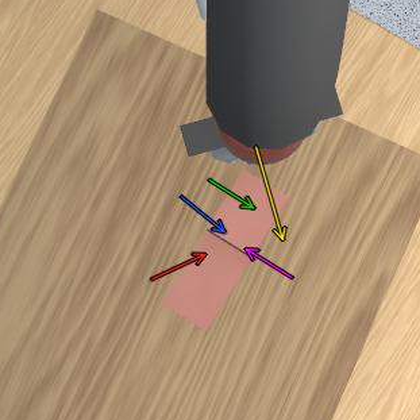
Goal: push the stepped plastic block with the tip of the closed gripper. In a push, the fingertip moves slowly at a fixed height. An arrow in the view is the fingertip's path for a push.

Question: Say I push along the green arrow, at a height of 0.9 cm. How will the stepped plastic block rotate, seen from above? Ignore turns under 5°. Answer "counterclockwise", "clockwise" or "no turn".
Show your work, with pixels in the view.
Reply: The push goes from (209, 179) to (253, 207).
In the view, it goes mostly right.
The center of mass is at (232, 240).
The push's line passes above the center of mass.
Pushing right, above the center of mass, turns it clockwise.
Answer: clockwise
